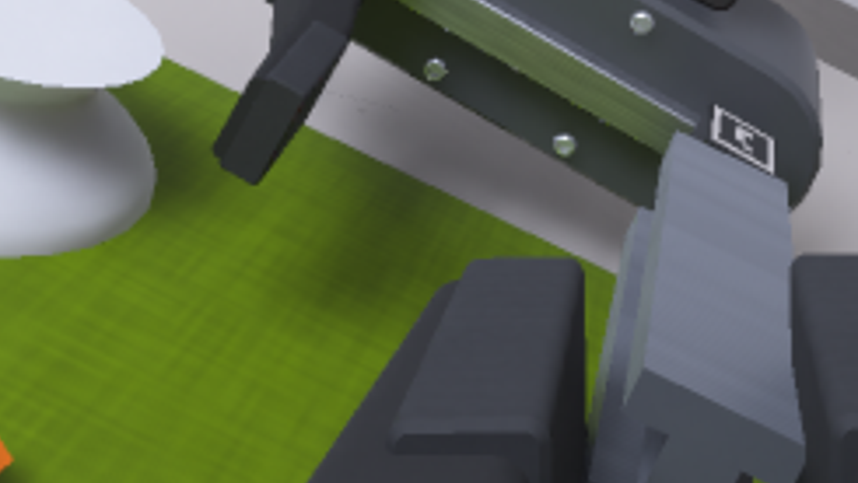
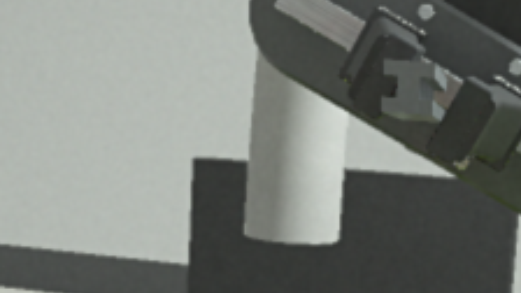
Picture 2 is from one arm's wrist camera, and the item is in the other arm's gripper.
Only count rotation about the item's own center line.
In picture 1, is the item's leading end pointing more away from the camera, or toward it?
away
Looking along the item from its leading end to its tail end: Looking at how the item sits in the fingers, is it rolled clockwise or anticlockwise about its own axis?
anticlockwise
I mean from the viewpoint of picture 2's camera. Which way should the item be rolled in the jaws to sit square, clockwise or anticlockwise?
clockwise
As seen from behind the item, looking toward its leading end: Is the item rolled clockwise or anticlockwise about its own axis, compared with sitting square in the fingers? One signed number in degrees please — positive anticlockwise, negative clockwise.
-26.4
